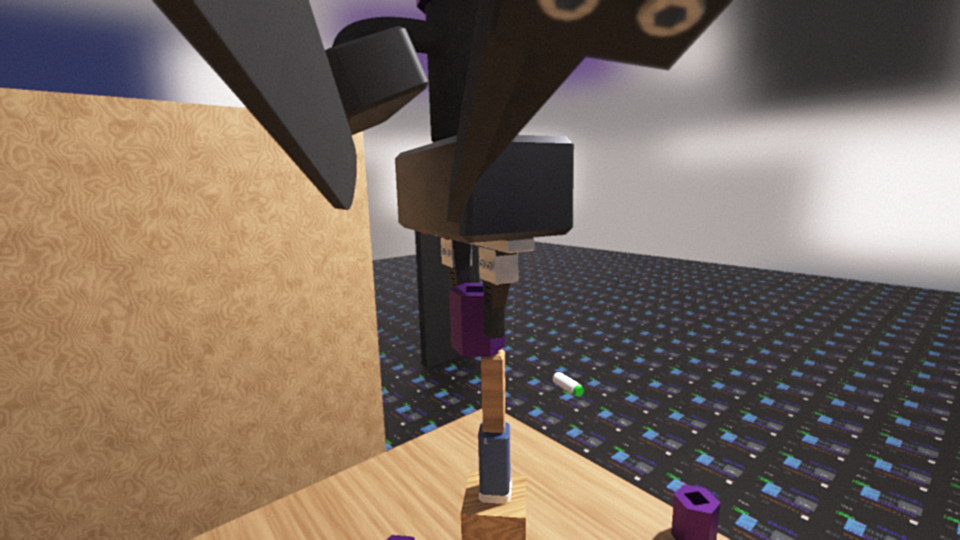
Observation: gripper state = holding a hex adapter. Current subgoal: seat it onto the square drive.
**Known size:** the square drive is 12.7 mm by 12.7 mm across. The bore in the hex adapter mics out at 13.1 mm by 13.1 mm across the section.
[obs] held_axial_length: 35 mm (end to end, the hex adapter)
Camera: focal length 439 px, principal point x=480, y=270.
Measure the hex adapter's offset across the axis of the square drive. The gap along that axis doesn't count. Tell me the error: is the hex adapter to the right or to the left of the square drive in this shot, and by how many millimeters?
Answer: To the left, 8.5 millimeters
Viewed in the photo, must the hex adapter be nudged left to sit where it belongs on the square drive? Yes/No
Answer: No
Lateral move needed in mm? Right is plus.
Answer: 8.5 mm
